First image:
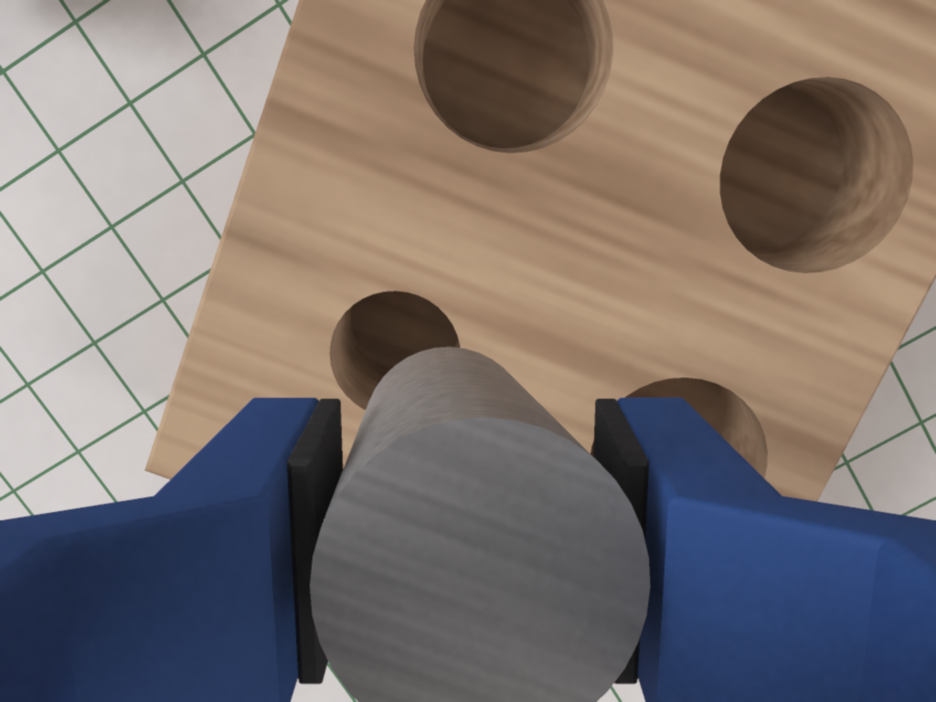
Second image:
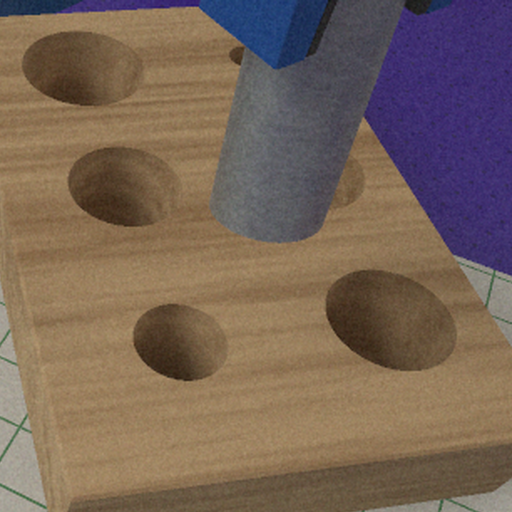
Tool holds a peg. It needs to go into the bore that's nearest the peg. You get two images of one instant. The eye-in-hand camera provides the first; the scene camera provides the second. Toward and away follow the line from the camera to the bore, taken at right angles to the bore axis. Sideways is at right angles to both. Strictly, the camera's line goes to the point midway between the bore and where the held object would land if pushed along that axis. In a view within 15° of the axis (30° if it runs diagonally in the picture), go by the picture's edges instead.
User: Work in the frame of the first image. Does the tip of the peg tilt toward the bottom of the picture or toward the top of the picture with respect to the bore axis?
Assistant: Down
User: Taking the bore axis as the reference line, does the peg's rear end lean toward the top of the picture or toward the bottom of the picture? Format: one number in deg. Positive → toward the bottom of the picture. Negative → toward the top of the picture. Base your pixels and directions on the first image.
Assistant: -10
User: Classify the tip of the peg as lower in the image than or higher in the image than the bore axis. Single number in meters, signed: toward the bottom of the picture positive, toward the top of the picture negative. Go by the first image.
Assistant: 0.0008
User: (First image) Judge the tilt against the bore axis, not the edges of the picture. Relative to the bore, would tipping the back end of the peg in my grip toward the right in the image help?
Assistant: No
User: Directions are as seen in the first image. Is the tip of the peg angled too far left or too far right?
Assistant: Too far left
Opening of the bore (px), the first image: [395, 355]
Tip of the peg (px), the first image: [448, 430]
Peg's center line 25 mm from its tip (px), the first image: [454, 461]
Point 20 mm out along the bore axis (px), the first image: [387, 381]
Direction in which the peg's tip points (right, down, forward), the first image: [-0.06, -0.08, 1.00]
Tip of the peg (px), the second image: [266, 209]
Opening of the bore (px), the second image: [180, 341]
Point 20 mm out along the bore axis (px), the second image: [197, 296]
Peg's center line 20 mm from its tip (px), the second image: [288, 132]
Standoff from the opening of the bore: 0.0464 m
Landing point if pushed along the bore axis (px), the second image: [214, 326]
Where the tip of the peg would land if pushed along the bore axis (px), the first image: [452, 359]
